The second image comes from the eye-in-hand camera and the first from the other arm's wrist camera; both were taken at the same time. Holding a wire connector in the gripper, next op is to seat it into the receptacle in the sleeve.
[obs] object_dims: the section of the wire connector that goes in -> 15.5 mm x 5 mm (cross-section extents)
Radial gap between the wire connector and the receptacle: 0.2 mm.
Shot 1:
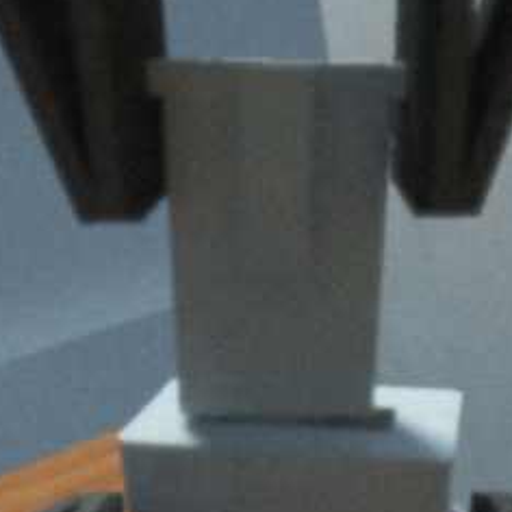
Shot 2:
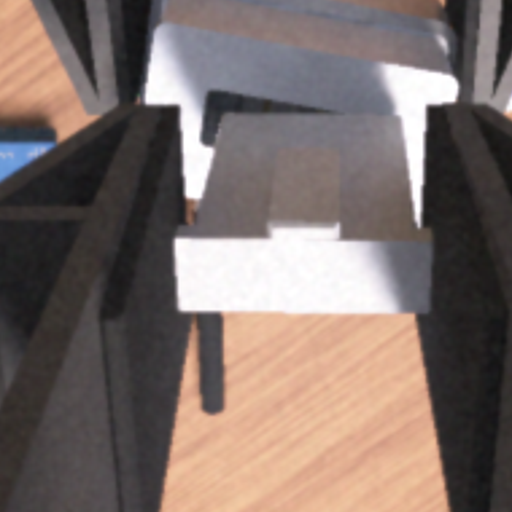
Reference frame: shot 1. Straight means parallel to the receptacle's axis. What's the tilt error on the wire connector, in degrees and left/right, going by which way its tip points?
2° left

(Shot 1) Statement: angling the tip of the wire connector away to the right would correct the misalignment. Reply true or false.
true

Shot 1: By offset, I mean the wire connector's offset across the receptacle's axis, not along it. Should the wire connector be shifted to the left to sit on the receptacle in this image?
No

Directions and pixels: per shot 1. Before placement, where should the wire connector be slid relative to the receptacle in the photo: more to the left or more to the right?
It should be slid more to the right.

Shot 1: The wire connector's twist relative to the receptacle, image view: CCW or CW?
CCW

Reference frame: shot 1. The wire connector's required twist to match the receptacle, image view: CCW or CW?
CW

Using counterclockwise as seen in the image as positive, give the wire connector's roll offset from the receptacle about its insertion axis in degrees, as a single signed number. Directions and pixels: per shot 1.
11
